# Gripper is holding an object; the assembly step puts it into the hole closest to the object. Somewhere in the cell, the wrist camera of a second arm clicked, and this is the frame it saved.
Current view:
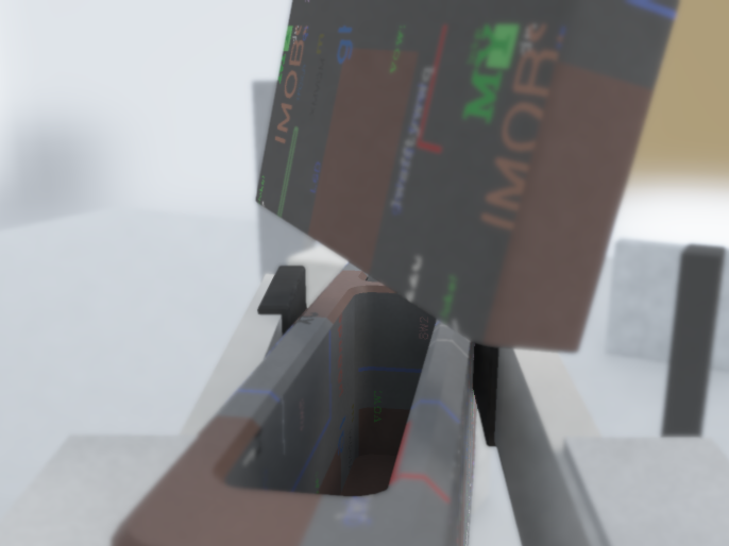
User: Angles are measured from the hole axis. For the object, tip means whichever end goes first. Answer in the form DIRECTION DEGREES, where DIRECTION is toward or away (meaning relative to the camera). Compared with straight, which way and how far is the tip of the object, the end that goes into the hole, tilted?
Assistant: toward 2

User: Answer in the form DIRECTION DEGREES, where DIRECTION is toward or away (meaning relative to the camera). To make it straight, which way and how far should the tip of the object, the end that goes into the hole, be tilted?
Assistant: away 2

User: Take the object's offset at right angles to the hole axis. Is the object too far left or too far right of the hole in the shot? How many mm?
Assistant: Right, 1.3 mm

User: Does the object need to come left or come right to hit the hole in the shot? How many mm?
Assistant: Left, 1.3 mm

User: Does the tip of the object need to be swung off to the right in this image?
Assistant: Yes.

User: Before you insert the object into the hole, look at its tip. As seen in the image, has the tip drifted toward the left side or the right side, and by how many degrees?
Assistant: The left side, 12 degrees

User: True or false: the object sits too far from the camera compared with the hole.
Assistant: True

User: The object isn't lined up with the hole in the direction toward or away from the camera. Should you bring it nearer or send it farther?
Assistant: Nearer
